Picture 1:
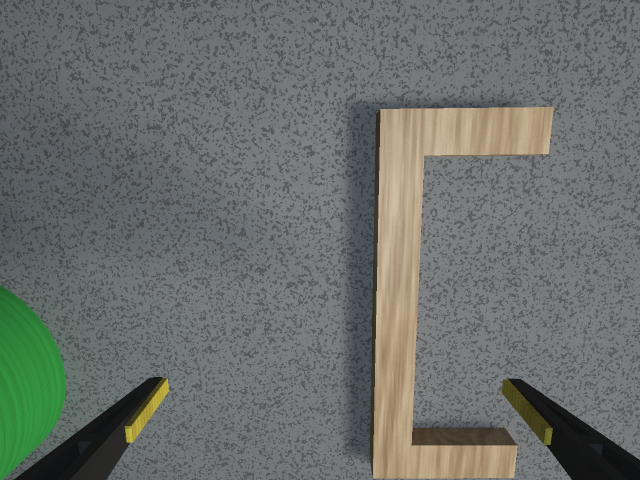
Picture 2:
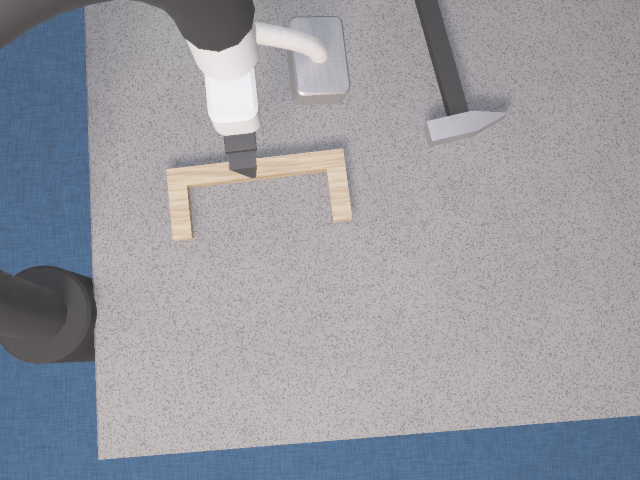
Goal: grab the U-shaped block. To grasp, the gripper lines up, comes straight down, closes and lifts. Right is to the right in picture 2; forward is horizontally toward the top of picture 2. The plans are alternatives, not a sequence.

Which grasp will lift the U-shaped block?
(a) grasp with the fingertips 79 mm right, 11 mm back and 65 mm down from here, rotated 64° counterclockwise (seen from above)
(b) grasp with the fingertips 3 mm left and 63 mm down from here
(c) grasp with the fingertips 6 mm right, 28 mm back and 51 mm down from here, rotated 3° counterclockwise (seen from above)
(b)

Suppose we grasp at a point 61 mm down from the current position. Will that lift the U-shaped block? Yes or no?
Yes

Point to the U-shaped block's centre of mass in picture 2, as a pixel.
[257, 182]

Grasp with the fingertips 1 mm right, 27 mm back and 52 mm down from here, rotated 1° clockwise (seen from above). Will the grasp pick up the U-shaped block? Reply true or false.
false

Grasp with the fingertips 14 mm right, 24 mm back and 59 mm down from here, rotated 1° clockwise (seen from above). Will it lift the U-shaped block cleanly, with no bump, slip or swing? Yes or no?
Yes

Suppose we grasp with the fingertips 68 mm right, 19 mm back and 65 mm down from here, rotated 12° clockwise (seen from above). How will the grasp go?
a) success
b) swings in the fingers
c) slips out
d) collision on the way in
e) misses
a

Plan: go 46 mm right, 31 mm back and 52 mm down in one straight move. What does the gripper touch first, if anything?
Nothing

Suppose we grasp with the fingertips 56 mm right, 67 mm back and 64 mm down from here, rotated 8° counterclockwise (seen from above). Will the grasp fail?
Yes.

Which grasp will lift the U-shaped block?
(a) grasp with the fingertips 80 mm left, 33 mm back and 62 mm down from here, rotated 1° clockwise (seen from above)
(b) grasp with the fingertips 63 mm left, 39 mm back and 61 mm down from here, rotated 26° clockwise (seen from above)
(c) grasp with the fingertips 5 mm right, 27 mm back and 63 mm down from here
(c)

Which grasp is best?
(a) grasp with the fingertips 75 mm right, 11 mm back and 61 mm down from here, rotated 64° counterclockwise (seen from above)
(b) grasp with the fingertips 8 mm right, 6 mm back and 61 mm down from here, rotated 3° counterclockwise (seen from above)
(b)
